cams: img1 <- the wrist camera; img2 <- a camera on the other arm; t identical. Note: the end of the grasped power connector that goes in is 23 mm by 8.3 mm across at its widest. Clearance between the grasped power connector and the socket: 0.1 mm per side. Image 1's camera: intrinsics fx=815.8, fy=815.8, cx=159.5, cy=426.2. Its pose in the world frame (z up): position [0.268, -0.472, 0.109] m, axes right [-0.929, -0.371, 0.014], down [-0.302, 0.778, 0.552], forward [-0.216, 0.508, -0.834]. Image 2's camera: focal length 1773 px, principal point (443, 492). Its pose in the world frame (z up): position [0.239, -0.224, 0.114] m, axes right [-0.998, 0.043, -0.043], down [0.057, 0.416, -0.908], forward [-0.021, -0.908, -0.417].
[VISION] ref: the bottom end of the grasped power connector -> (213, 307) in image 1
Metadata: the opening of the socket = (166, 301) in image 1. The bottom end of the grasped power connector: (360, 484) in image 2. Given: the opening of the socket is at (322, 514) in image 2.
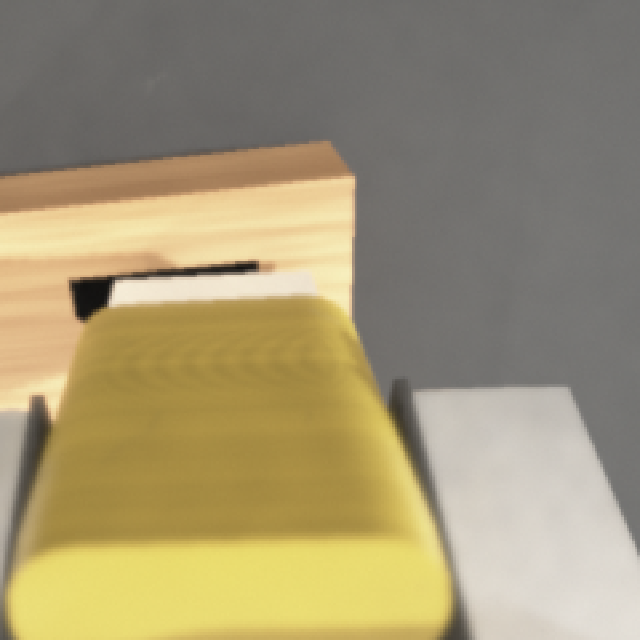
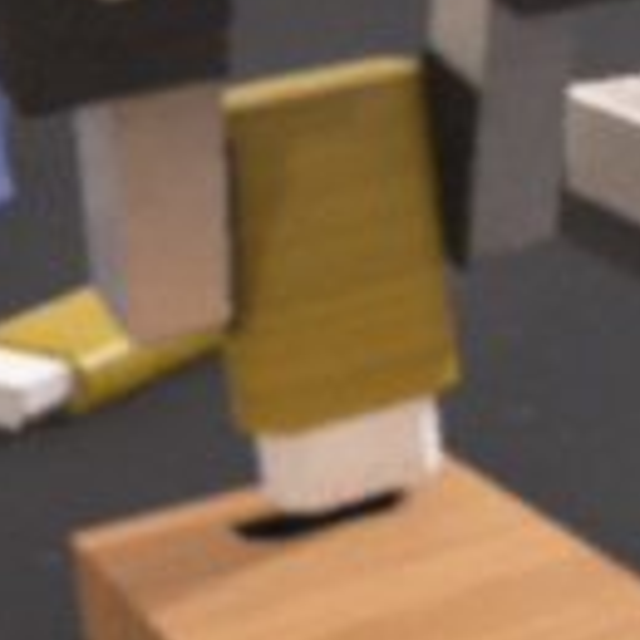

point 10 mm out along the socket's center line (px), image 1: (168, 338)
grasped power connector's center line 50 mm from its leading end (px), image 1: (224, 591)
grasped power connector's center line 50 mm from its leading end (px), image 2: (305, 101)
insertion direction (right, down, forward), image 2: [0.04, 0.91, 0.42]
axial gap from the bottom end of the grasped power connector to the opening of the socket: 2.8 mm
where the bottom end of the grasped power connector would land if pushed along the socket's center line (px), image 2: (361, 504)
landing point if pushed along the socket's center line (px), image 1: (211, 297)
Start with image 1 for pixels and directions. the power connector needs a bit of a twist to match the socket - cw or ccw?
ccw
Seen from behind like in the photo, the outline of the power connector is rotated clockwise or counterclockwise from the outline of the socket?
clockwise
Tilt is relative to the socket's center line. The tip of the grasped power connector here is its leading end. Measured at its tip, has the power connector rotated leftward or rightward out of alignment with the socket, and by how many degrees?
Rightward, 3°
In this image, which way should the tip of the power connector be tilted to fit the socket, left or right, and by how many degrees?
Left, 3 degrees
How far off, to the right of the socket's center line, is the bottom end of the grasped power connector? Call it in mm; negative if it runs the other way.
5.6
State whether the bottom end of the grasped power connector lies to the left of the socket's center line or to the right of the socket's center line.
right
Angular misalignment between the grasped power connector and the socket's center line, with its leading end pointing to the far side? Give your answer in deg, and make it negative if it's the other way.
3
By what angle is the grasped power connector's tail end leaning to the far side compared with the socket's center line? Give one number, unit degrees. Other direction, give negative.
-3
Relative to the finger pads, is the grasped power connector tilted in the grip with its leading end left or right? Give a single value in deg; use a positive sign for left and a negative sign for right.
0
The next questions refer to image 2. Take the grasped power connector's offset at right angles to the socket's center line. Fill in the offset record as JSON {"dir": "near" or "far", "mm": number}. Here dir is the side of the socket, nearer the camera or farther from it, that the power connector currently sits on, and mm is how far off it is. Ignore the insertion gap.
{"dir": "far", "mm": 2.3}
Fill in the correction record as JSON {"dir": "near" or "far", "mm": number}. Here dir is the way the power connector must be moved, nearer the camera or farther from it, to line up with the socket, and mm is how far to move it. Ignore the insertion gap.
{"dir": "near", "mm": 2.3}
